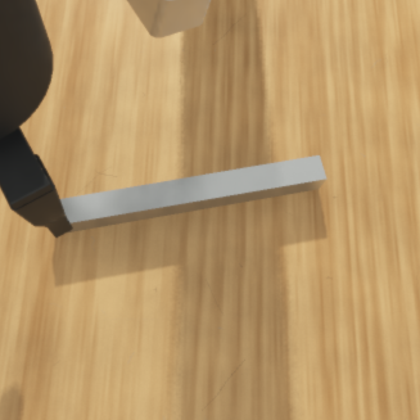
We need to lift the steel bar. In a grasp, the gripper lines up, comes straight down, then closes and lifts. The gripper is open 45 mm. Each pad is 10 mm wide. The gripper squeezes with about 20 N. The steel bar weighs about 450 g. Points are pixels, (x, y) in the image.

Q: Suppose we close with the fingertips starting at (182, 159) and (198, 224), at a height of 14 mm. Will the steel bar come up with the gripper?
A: Yes.
